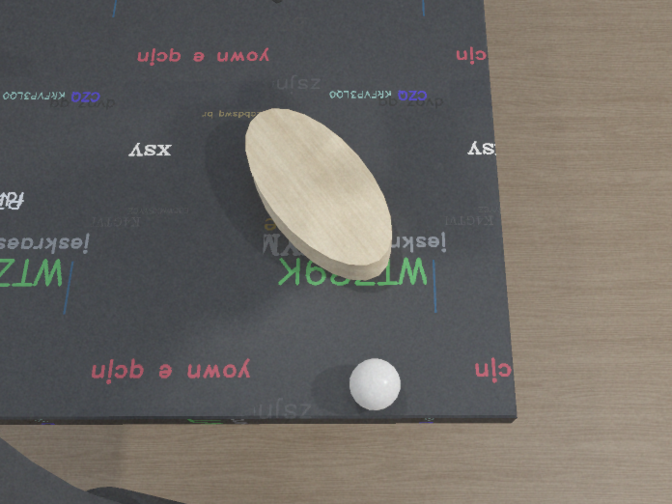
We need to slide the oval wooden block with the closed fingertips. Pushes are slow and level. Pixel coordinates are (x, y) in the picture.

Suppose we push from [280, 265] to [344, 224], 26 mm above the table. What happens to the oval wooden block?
It slides, and turns counterclockwise by about 25° (seen from above).
